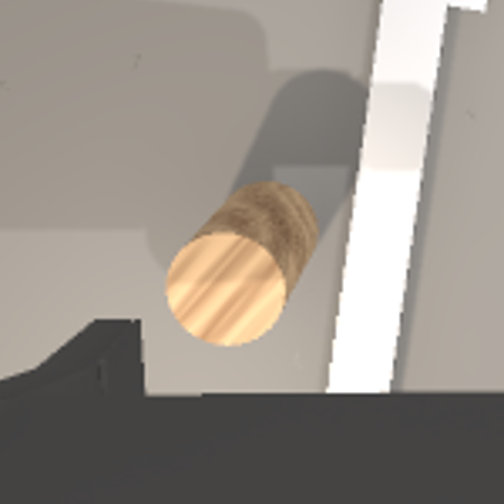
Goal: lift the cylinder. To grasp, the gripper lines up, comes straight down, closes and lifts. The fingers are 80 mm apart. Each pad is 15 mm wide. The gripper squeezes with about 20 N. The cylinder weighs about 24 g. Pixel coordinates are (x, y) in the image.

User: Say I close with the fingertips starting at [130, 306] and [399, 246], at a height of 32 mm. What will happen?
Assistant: It's held firmly, and lifts cleanly.
